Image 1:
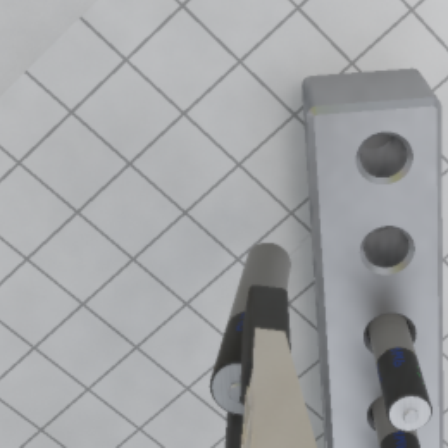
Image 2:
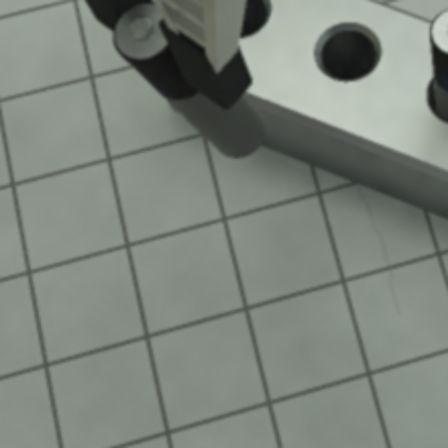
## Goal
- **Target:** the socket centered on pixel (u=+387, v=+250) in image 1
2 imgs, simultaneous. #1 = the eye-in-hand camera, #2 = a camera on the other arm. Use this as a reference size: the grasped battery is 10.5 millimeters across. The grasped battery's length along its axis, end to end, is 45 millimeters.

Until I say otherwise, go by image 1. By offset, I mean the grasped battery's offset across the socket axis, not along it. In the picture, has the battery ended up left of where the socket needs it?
Yes

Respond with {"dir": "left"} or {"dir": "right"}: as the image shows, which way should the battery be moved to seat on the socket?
{"dir": "right"}

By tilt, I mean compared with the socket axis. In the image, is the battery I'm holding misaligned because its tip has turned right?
Yes

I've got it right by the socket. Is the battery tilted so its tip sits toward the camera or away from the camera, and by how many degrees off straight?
Tip away from the camera, 7°

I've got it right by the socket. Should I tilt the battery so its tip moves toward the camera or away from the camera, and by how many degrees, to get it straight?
Tip toward the camera, 7°

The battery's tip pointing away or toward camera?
away

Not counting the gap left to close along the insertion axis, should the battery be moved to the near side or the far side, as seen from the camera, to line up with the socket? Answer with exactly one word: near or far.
far

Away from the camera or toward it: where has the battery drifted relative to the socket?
Toward it

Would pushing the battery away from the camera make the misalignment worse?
No
